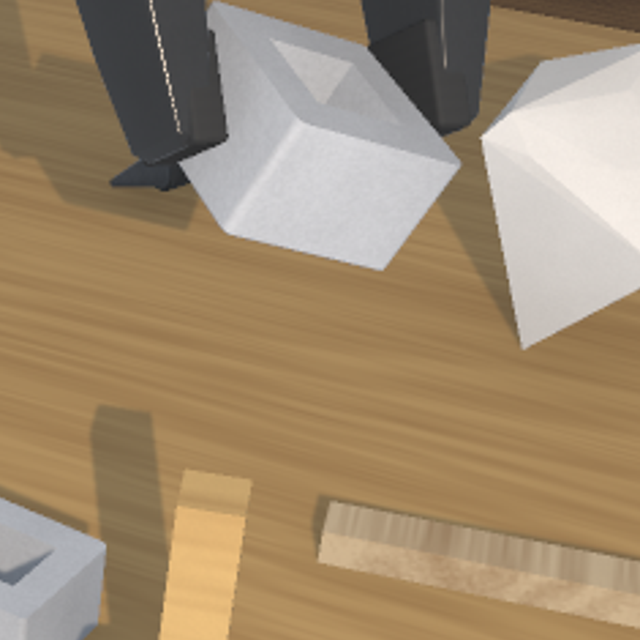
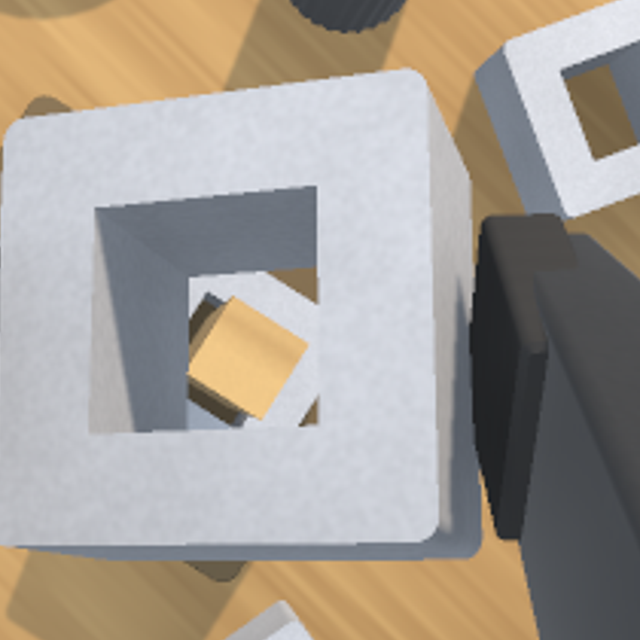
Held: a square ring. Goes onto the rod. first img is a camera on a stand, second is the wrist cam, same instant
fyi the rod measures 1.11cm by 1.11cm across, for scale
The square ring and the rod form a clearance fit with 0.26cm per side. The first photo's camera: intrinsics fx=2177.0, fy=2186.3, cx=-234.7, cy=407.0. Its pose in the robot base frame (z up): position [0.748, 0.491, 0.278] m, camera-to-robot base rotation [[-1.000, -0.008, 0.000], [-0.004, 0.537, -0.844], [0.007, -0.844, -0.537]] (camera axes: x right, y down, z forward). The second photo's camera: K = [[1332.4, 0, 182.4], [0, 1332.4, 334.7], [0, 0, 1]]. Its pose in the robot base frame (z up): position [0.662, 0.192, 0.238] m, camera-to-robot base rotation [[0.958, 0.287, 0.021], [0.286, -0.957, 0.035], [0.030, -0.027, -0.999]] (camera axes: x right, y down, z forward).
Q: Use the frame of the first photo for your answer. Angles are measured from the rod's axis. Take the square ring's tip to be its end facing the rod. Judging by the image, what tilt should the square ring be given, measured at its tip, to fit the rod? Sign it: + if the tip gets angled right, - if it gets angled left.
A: 24°

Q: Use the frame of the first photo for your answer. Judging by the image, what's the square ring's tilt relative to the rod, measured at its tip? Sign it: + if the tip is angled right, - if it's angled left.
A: -24°

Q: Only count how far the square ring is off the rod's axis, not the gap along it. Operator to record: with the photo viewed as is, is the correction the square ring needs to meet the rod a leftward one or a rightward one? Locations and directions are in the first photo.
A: Leftward

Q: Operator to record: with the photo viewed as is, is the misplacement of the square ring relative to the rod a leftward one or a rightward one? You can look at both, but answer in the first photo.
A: Rightward

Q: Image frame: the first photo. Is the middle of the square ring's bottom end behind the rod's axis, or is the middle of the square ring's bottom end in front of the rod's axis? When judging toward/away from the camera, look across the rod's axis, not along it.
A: Behind

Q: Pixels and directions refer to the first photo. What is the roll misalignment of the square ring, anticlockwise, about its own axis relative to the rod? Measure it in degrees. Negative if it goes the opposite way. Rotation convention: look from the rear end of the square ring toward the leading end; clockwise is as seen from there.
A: +33

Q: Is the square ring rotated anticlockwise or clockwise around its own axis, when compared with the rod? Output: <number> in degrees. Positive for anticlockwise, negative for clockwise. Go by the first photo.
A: +33
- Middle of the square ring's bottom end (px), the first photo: x=262, y=189
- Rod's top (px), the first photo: x=214, y=492
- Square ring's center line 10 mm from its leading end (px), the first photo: x=298, y=136
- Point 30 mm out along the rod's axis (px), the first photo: x=237, y=334
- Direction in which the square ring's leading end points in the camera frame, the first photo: [-0.41, 0.73, 0.55]
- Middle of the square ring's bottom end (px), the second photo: x=281, y=366
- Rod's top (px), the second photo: x=247, y=358
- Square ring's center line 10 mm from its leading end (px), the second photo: x=245, y=341
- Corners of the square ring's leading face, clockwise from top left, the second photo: x=109, y=201, x=470, y=163, x=483, y=559, x=100, y=561
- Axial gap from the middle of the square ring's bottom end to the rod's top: 54.4 mm
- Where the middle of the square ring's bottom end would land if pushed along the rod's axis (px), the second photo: x=235, y=368
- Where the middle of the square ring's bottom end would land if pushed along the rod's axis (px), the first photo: x=219, y=487

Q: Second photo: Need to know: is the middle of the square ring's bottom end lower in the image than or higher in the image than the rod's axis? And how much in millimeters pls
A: Lower, 1.2 mm

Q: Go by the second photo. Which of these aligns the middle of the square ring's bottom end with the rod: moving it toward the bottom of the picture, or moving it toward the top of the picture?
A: Up
